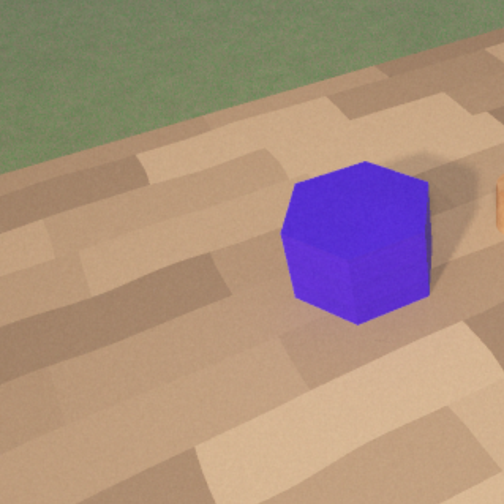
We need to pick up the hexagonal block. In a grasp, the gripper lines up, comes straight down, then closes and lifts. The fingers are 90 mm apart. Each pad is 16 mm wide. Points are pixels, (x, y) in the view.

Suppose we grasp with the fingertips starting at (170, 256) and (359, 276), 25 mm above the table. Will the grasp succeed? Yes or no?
No
